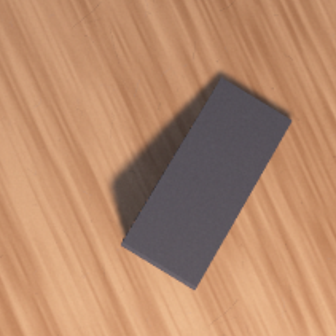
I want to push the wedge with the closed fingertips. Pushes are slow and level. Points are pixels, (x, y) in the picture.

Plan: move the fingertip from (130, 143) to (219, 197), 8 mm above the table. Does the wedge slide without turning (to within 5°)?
No
